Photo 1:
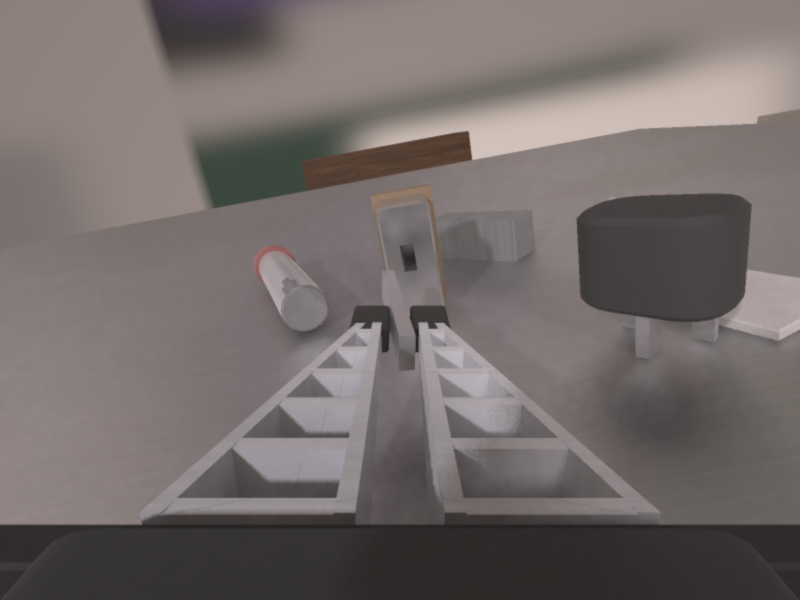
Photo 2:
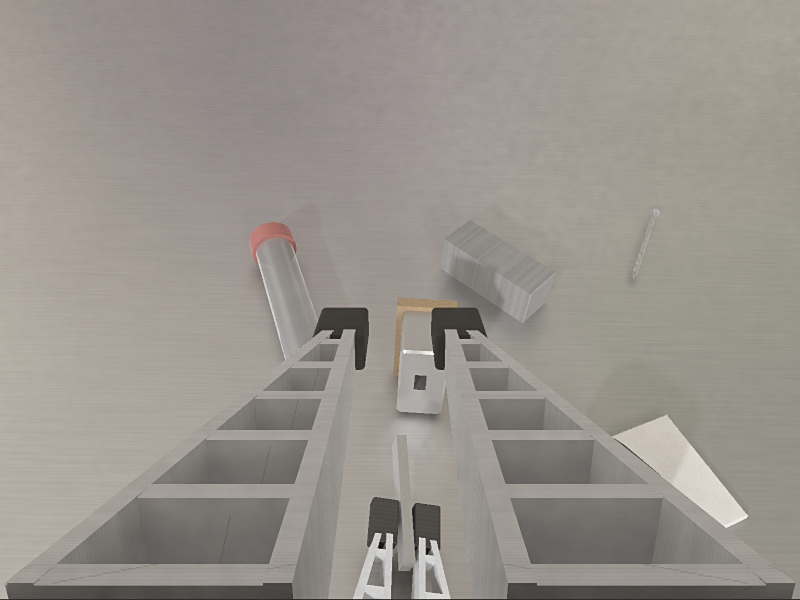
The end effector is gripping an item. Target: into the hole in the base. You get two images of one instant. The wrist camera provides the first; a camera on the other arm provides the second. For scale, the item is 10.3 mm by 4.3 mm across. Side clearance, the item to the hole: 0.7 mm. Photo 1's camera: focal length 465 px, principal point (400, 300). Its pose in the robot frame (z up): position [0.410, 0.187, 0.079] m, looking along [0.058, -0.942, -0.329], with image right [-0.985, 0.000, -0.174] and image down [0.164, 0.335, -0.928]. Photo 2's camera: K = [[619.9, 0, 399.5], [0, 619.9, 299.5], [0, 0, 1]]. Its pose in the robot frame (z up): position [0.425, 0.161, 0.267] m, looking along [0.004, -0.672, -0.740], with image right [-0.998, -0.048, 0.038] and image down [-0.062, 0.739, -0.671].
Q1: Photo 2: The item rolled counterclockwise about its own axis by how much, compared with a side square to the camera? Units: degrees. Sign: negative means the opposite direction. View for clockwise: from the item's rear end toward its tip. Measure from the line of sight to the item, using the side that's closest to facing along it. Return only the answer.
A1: -14
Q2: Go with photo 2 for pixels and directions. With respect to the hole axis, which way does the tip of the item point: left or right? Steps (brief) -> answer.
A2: Tip at (399, 440)
50 mm back along its center line: (406, 562)
If it were straight, that would be at (392, 558)
The difference has a component of 14.3 px right
At about 2.65 px/mm, that's 14.3 / 2.65 = 5.4 mm
Its rear end leans asin(5.4 / 50) = 6° that way, so its tip points left
Final answer: left
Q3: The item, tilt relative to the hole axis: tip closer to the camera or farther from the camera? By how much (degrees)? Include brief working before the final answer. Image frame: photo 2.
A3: Tip at (399, 440)
50 mm back along its center line: (406, 562)
If it were straight, that would be at (392, 558)
The difference has a component of 3.7 px farther from the camera
At about 0.96 px/mm, that's 3.7 / 0.96 = 3.9 mm
Its rear end leans asin(3.9 / 50) = 4° that way, so its tip points closer to the camera
Final answer: closer, 4°
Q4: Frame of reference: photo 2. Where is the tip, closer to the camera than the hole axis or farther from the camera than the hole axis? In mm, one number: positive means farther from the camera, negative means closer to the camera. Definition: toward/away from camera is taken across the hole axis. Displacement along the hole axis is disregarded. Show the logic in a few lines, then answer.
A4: Photo 2: tip at (399, 440), hole at (420, 382)
Photo 1: tip at (387, 283), hole at (408, 258)
Let g be the gap along the axis, d the offset away from photo 2's camera, and s the offset to the right in photo 2
s ≈ -8.3 mm
In photo 2 it looks 24.8 mm out along the axis: 0.82 g + 0.57 d + 0.01 s = 24.8
In photo 1 it looks 8.8 mm out along the axis: 0.25 g + 0.96 d - 0.12 s = 8.8
Solving: g = 30.2 mm, d = 0.3 mm
Final answer: 0.3
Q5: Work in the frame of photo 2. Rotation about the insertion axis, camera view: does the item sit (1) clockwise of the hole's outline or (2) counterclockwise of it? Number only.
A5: 1
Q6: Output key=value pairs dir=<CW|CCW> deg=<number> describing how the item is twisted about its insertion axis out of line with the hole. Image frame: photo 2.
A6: dir=CW deg=10
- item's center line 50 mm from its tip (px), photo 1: (406, 350)
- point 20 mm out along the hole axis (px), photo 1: (409, 271)
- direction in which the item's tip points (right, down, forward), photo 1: [-0.12, -0.38, 0.92]
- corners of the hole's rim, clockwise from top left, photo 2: (414, 375), (427, 375), (425, 390), (413, 389)
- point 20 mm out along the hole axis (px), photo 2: (419, 420)
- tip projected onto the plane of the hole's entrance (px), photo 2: (402, 382)
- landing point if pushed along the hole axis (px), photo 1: (389, 262)
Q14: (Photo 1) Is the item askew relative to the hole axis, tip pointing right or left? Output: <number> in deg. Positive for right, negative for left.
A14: -7
